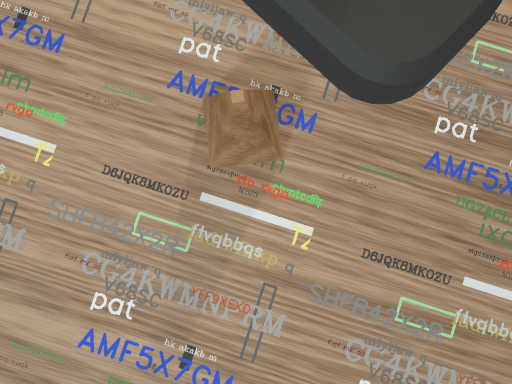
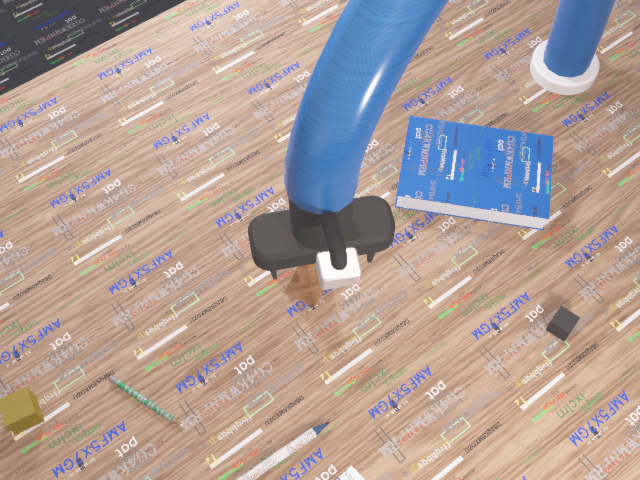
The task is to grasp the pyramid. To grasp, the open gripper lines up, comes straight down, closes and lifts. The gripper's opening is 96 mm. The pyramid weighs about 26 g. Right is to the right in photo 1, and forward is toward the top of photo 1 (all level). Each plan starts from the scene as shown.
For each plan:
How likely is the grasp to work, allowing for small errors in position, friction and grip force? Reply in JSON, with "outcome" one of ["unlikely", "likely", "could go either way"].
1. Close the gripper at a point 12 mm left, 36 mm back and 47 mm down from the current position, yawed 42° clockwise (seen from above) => {"outcome": "likely"}
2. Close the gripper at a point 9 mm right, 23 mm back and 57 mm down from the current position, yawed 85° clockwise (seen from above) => {"outcome": "unlikely"}
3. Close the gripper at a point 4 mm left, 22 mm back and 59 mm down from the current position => {"outcome": "unlikely"}
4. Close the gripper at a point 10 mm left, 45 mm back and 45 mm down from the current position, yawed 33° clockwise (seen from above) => {"outcome": "likely"}
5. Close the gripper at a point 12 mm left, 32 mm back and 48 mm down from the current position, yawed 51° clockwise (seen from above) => {"outcome": "likely"}
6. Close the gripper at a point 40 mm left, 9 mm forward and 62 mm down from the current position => {"outcome": "unlikely"}
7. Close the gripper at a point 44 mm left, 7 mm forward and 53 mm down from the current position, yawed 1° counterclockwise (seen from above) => {"outcome": "unlikely"}
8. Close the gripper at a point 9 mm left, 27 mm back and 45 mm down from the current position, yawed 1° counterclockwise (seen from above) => {"outcome": "unlikely"}
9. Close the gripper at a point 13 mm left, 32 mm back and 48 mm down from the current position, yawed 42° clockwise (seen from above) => {"outcome": "likely"}
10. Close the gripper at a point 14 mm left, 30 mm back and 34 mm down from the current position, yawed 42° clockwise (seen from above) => {"outcome": "likely"}
